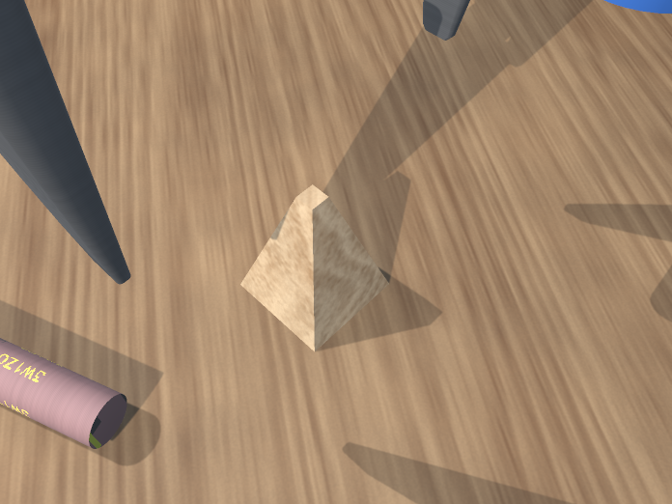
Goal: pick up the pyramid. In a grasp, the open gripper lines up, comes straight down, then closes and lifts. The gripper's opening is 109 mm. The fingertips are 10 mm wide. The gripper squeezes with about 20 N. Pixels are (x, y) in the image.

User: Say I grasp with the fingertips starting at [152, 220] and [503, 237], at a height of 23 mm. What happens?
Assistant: It slips out as the fingers close.
